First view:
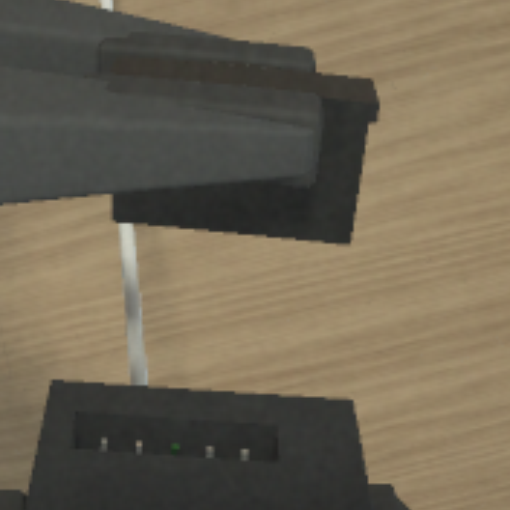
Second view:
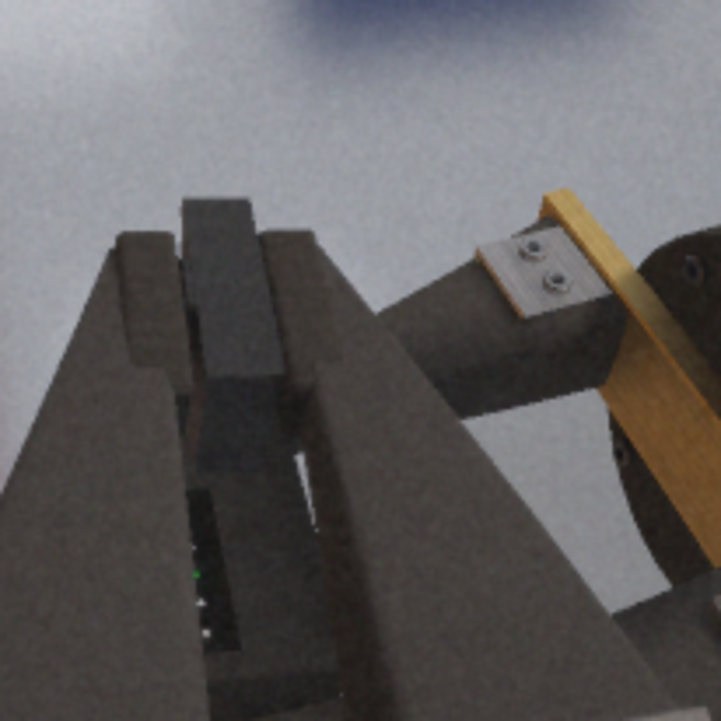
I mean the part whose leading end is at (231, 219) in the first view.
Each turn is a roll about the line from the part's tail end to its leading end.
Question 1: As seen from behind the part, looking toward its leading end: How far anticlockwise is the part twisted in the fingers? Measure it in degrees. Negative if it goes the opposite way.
0.0
